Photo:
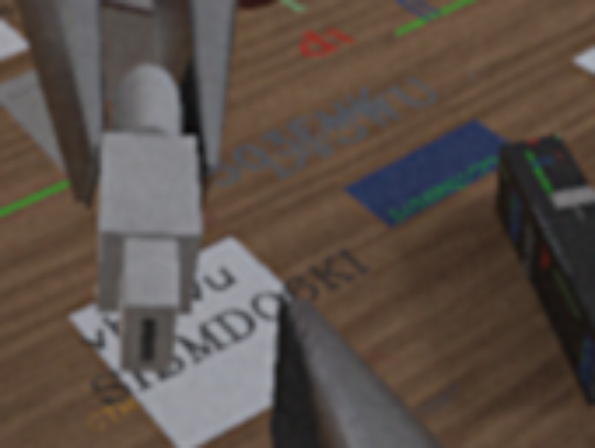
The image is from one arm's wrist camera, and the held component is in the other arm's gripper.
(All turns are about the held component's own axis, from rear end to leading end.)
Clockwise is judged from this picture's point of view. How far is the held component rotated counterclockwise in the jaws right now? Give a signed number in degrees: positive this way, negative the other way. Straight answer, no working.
12

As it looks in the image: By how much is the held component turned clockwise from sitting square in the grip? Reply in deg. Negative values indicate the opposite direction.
-12
